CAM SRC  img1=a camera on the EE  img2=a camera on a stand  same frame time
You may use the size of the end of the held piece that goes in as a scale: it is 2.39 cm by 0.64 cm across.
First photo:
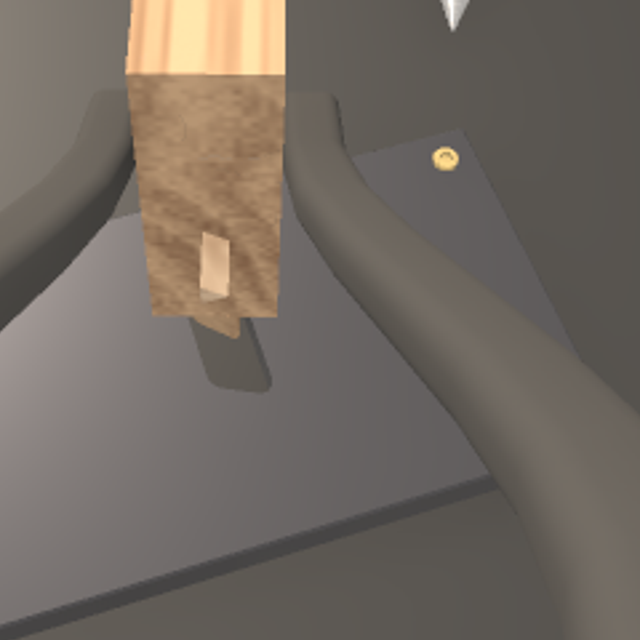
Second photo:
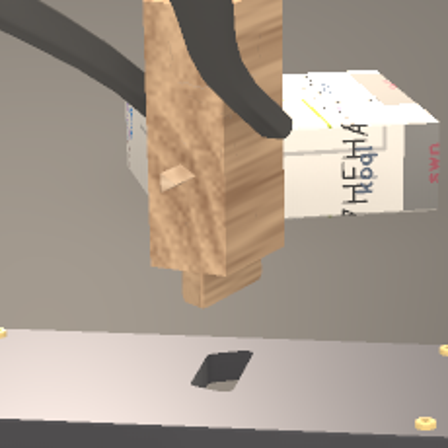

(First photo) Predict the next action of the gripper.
Turn the held piece 18.3 deg counterclockwise, as seen from its tail end. Then guide it straight in.
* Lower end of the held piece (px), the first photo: (218, 264)
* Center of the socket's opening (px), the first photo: (219, 319)
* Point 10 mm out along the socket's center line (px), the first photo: (218, 284)
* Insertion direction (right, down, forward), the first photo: [0.00, 0.63, 0.78]
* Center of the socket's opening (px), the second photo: (221, 370)
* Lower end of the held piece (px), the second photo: (219, 291)
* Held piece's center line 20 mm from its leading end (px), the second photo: (217, 189)
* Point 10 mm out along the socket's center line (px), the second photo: (220, 320)
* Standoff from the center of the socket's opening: 16 mm
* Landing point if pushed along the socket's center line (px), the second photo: (220, 370)
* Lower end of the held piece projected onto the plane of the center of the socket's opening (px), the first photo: (220, 320)
